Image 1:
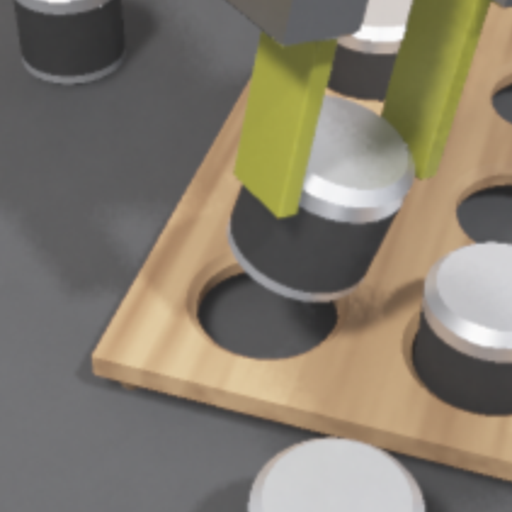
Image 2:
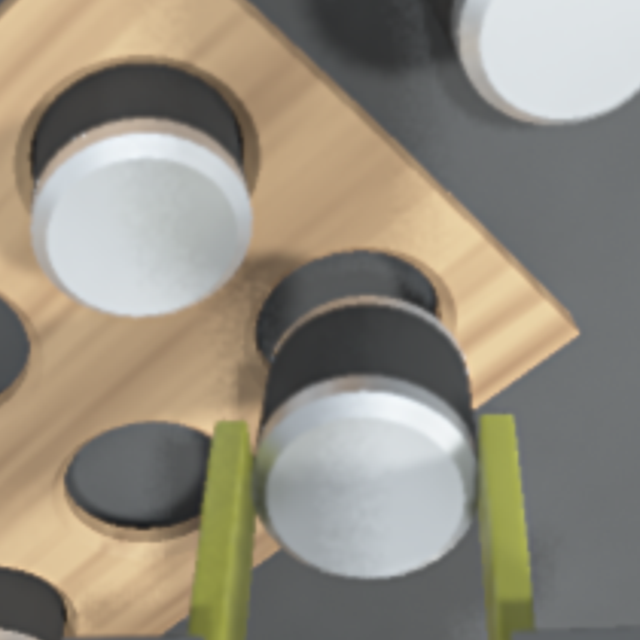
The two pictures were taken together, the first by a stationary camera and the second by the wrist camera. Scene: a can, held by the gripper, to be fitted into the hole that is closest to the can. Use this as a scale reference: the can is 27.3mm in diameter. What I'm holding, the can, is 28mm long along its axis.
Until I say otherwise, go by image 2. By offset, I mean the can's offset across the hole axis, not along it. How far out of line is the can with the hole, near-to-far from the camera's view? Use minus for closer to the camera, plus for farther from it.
-8 mm
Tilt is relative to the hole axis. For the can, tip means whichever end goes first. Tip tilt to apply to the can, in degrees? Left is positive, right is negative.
+9°
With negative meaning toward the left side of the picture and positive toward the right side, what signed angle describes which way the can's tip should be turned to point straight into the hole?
-9°
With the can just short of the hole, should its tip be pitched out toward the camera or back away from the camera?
Out toward the camera
